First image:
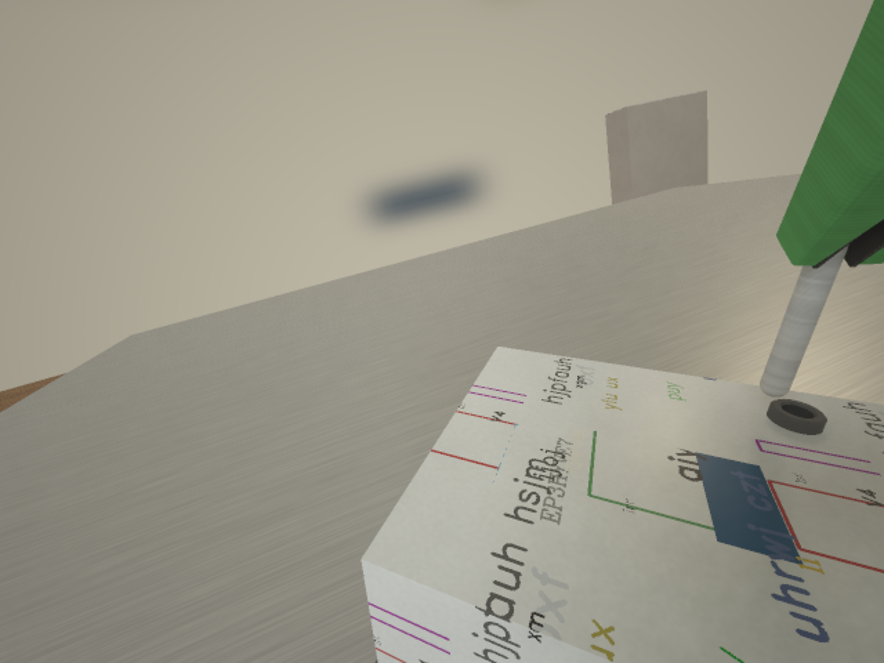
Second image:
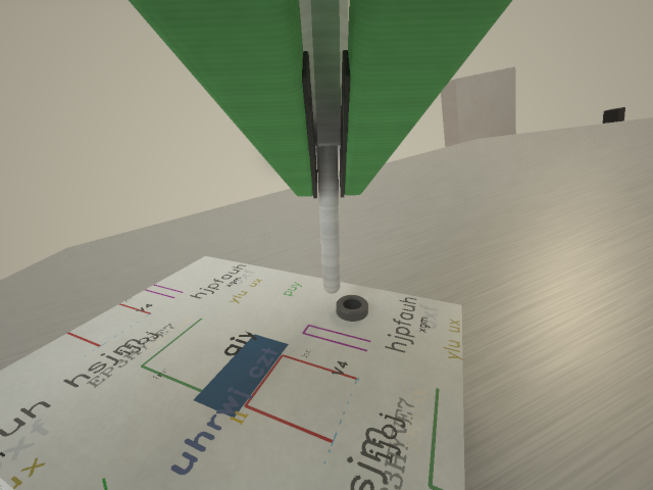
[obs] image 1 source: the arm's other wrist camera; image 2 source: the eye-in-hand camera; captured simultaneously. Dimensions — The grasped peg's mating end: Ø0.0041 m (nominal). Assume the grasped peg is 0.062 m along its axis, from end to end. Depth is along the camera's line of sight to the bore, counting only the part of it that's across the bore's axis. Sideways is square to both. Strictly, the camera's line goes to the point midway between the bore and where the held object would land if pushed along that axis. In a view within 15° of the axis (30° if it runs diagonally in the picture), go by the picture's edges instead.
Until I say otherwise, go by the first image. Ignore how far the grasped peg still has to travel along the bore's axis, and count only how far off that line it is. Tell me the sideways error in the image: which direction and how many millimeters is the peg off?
Left, 4.1 mm
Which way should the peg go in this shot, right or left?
It should go right.
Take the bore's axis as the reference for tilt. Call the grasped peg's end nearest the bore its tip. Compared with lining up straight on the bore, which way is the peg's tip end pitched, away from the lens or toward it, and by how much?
Away from the lens, 2°
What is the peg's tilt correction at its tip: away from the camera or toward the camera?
The tip needs 2° toward the camera.
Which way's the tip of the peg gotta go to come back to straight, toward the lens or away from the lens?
Toward
